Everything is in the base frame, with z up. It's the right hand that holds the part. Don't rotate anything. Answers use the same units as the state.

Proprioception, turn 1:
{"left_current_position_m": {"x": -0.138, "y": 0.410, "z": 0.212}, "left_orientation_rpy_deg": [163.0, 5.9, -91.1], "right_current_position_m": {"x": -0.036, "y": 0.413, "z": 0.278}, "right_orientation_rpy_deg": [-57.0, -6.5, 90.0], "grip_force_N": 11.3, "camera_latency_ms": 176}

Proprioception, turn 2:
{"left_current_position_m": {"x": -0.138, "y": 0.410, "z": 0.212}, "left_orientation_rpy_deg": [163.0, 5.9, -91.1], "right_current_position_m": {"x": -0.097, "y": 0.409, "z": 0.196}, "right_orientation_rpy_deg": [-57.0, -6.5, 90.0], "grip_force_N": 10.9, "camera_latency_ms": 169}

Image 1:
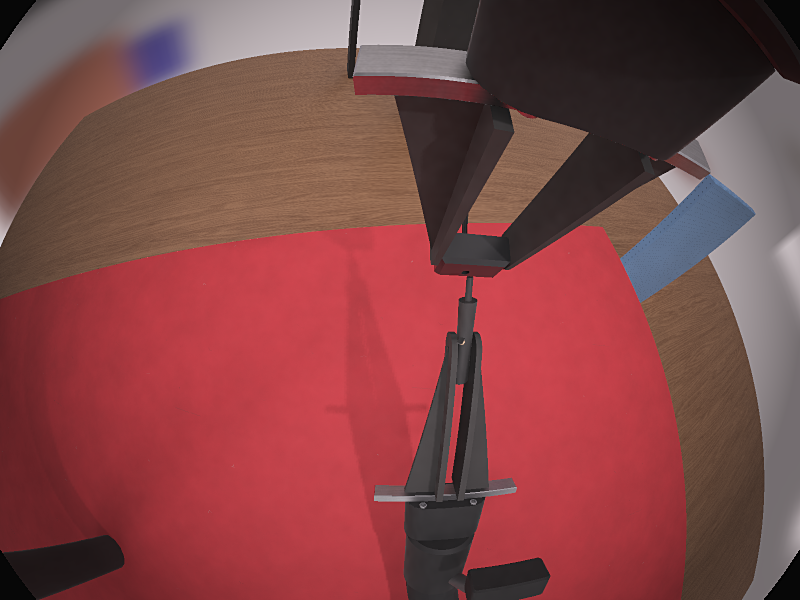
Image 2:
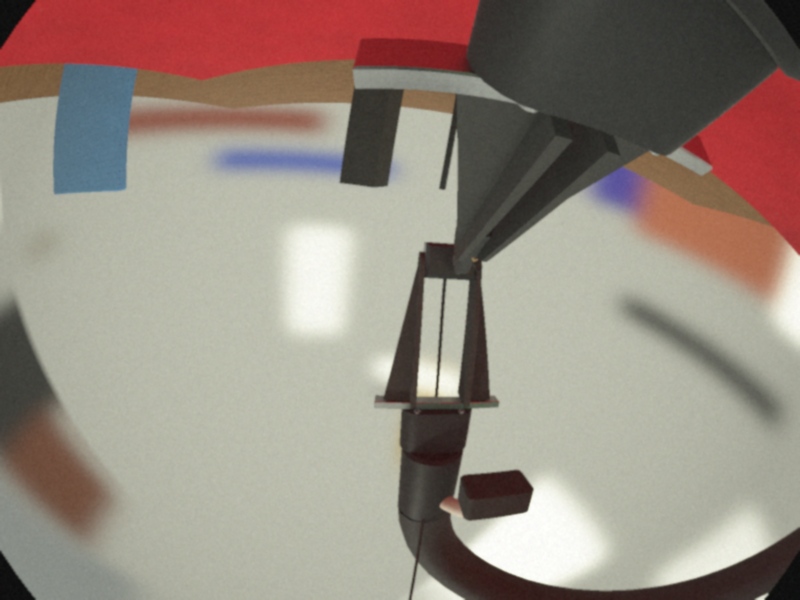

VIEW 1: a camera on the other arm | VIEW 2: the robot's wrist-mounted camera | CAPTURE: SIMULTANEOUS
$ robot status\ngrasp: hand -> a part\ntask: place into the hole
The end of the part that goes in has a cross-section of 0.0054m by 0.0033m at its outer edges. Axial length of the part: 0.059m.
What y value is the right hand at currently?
0.409
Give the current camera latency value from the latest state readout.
169 ms
